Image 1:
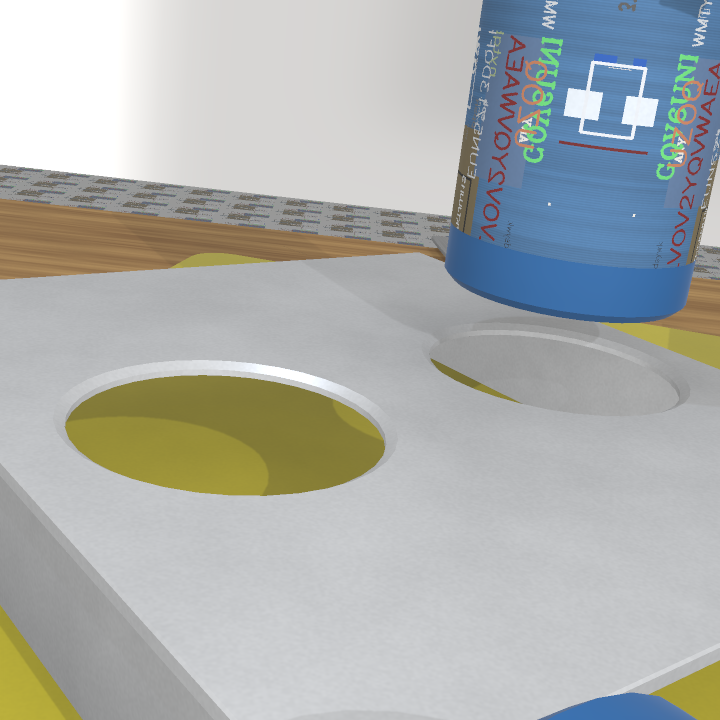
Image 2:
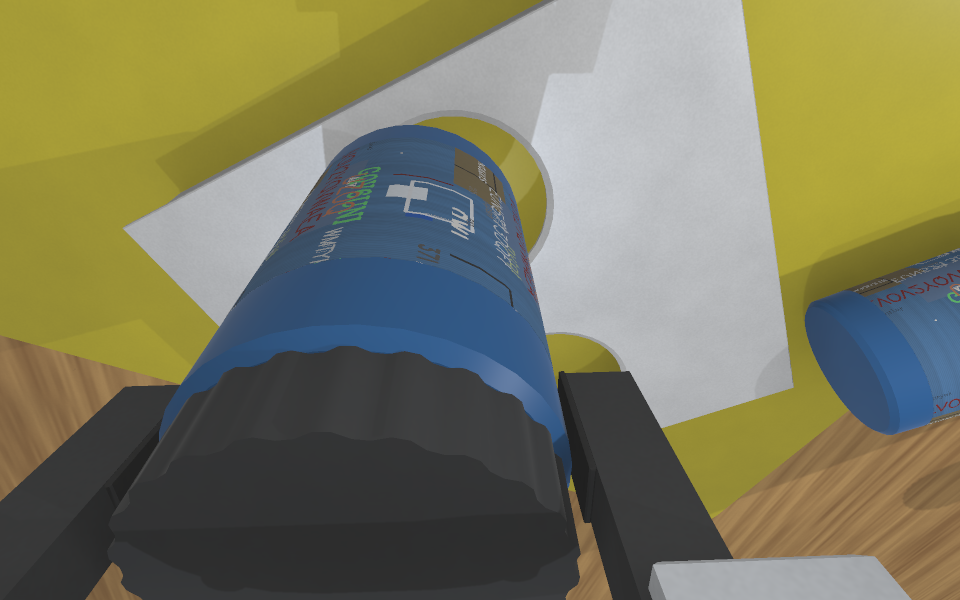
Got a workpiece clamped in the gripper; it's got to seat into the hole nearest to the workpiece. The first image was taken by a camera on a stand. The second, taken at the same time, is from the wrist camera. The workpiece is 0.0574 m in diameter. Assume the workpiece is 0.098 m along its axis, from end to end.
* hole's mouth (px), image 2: (455, 213)
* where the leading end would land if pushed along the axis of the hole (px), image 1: (550, 350)
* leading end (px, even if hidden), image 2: (418, 225)
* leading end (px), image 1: (561, 288)

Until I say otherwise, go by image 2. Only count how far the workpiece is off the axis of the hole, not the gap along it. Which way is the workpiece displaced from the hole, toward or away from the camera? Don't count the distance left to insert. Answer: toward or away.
toward

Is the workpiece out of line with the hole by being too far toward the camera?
Yes

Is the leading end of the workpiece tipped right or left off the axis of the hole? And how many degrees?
0°
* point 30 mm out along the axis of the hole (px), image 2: (453, 260)
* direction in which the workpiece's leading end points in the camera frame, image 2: [-0.03, -0.57, 0.82]

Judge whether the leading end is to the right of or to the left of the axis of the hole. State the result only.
left

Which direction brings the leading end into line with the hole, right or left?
right
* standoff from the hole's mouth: 15.7 mm
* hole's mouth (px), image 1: (553, 364)
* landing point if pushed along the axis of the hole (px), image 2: (422, 203)
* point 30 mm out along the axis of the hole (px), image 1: (576, 239)

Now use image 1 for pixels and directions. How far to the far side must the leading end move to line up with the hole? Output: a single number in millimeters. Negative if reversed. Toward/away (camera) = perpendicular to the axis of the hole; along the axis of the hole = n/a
-10.7

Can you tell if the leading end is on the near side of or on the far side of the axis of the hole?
far side

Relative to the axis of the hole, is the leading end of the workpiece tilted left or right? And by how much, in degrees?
0°
